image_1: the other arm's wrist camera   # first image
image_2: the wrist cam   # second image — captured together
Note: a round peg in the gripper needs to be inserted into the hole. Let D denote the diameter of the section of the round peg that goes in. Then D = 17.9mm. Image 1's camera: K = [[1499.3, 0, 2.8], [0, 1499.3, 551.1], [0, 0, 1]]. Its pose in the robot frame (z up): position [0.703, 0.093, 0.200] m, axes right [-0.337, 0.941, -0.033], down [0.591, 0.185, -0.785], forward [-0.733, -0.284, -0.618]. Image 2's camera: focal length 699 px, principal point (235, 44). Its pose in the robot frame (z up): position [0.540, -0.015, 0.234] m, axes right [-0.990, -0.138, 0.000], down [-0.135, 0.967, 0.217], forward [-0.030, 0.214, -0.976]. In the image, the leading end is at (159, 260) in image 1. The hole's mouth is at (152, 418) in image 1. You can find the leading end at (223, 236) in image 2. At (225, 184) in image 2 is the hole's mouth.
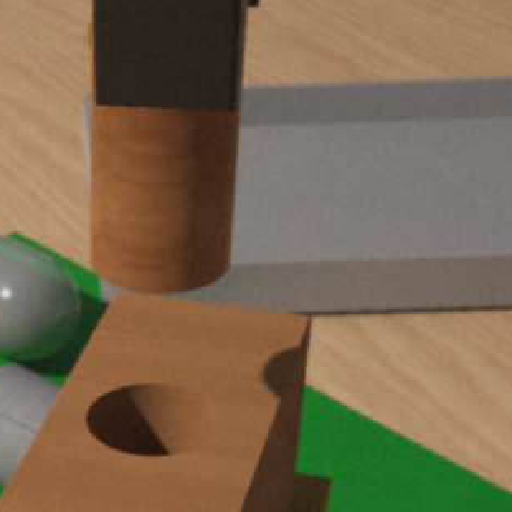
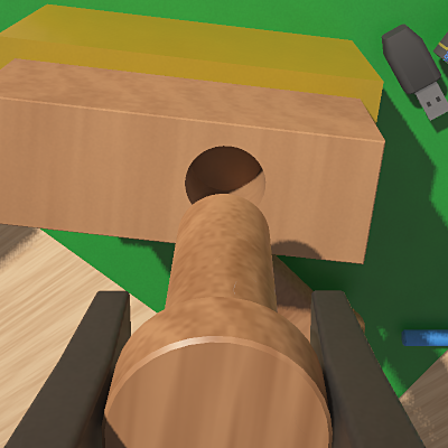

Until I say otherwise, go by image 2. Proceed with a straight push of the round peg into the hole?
Yes. It's lined up and straight, so push it straight in.
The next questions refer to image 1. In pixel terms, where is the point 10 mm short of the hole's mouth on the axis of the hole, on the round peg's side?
(154, 356)
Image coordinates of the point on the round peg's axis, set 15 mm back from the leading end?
(163, 148)
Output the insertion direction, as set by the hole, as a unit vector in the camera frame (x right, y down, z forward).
[0.03, 0.79, 0.62]
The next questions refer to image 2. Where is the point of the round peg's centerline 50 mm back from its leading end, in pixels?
(217, 432)
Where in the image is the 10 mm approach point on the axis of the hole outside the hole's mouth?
(224, 203)
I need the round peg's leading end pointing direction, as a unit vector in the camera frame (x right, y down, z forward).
[0.00, -0.22, 0.98]
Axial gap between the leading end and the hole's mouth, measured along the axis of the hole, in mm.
24 mm
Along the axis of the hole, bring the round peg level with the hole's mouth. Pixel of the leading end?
(225, 184)
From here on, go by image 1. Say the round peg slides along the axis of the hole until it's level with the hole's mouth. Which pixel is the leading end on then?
(154, 418)
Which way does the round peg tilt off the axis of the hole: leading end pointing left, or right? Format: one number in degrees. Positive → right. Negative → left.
0
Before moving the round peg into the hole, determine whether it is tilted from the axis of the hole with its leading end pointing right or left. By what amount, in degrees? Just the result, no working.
0°
